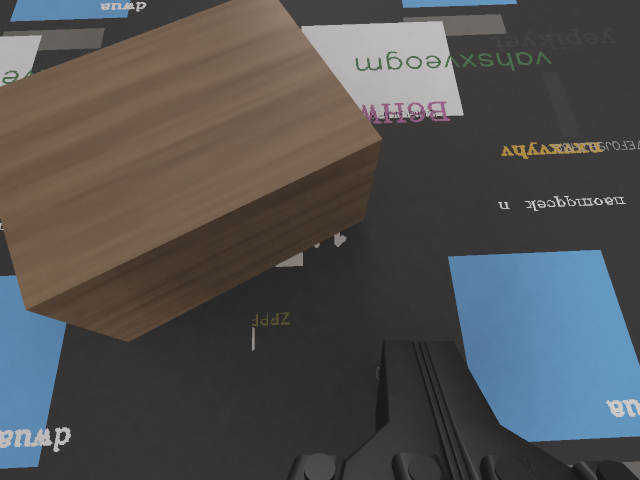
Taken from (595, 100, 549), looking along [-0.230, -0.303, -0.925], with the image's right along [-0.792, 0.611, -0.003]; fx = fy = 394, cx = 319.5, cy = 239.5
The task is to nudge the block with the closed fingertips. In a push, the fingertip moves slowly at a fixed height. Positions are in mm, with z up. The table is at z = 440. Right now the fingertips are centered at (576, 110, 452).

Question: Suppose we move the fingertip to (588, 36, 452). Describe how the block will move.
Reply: It slides along with almost no turn.

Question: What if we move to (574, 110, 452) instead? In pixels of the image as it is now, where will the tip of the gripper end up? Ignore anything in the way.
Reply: (419, 374)

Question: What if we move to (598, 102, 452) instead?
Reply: (316, 416)

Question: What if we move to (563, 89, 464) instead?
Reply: (406, 265)
